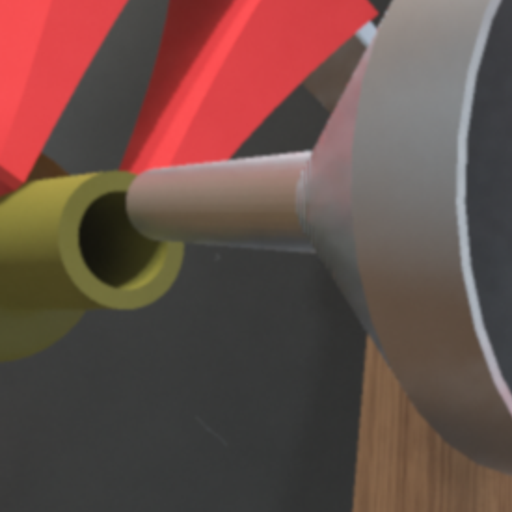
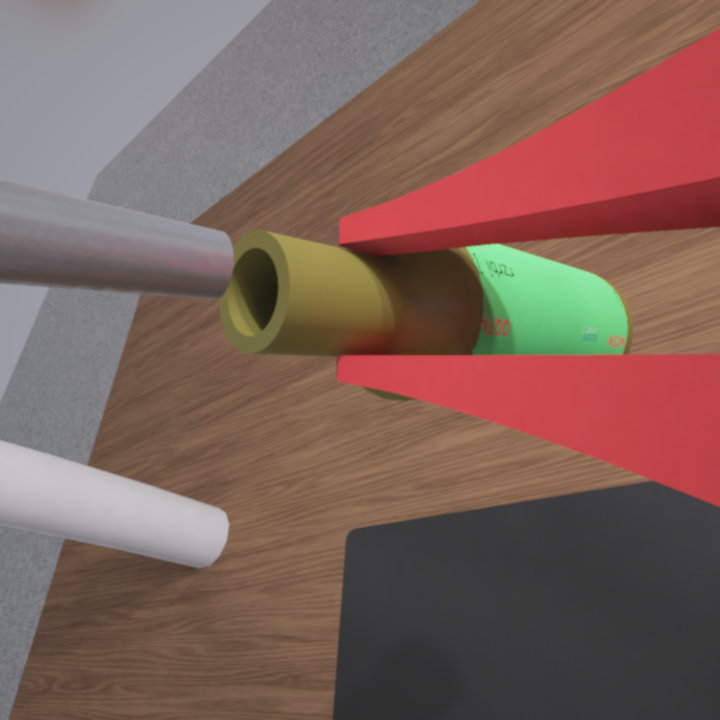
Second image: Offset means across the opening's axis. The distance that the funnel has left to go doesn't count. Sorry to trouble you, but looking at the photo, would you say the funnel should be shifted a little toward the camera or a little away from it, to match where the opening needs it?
away
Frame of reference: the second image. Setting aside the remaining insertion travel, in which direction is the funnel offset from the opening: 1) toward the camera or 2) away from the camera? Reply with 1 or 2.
1
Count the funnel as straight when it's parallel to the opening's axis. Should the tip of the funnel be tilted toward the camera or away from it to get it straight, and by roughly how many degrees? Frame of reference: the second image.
Away from the camera, 4°
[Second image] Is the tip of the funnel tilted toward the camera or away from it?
toward
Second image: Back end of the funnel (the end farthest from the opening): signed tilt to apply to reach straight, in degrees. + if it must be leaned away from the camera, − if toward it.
-4°
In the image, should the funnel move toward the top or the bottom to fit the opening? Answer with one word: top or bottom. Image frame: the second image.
bottom
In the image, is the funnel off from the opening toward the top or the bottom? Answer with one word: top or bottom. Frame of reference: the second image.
top
